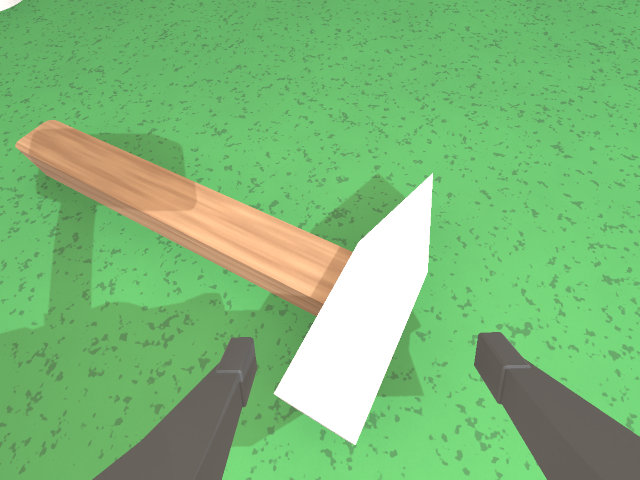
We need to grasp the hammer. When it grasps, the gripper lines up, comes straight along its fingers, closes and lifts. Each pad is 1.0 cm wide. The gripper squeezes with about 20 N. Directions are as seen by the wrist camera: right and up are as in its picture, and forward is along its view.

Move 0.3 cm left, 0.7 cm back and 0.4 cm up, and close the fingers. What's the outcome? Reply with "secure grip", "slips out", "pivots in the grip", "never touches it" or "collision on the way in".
never touches it
